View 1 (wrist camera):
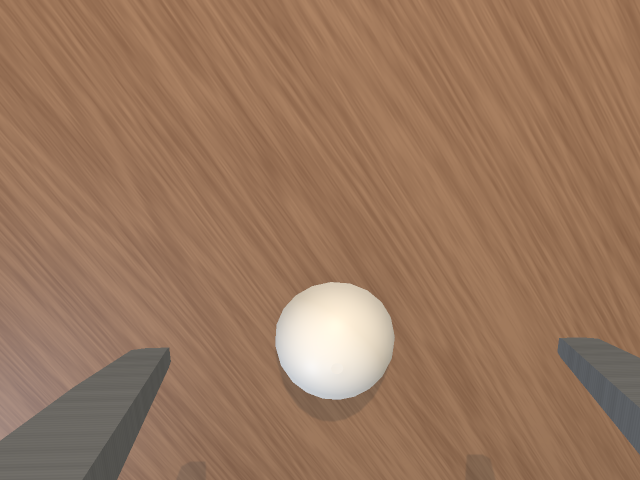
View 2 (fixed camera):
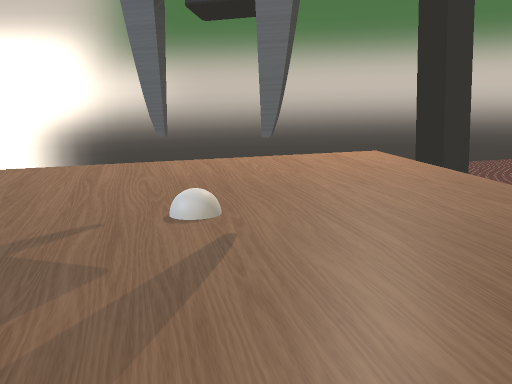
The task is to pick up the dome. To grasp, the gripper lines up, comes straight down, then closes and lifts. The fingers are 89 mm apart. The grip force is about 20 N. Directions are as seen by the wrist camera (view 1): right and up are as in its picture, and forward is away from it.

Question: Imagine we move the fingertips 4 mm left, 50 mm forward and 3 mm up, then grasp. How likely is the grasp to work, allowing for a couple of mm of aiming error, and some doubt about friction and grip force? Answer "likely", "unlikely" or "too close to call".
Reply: unlikely

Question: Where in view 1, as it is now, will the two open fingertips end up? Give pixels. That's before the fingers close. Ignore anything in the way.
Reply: [203, 310] and [474, 303]
